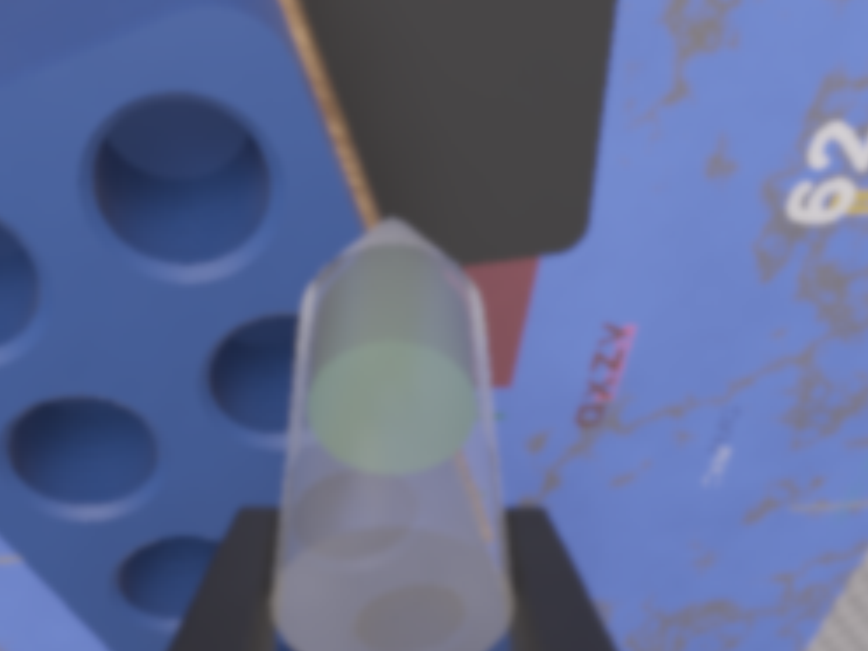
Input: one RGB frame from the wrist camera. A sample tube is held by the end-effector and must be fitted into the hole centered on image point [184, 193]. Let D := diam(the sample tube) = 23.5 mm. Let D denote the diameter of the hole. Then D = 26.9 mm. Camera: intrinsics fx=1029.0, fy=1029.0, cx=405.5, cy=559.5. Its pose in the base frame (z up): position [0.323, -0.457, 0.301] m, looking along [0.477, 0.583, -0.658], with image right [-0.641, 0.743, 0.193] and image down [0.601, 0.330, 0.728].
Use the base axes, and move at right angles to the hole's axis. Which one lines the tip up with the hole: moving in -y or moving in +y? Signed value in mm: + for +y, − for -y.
-21.2

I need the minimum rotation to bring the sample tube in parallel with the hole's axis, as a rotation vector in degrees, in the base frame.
[-8, -7, 0]

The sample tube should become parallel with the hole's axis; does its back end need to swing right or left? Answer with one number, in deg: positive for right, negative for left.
10

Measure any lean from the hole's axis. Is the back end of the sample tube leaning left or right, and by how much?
Left, 10°

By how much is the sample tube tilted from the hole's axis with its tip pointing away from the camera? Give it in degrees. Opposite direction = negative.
1

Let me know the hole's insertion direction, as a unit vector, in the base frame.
[0.00, 0.00, -1.00]

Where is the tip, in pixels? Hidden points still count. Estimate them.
(392, 238)

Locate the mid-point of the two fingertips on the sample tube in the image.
(392, 522)

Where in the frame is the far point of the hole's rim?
(207, 269)

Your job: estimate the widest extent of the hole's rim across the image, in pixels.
182 px

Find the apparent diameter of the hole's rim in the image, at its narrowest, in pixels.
164 px

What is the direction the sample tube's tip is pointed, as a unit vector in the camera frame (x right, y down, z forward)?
[-0.01, -0.74, 0.67]

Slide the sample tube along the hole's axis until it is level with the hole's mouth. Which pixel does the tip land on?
(368, 172)
